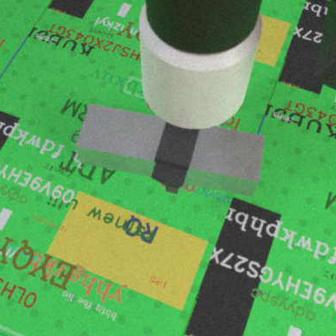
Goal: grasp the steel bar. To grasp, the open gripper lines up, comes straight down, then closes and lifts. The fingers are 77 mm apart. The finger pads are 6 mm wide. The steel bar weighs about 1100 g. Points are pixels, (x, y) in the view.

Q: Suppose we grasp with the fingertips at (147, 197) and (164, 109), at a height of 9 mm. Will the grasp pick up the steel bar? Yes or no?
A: Yes
